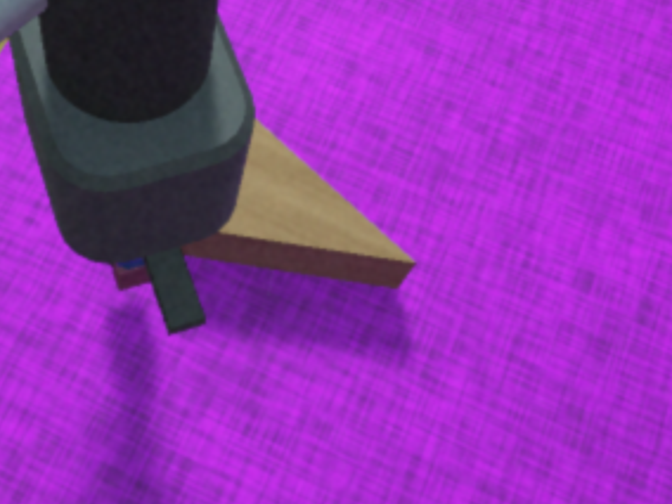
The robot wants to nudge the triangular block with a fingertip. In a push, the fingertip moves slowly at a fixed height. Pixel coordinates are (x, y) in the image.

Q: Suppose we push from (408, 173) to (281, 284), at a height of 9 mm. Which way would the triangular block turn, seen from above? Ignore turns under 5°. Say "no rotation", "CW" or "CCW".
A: CW
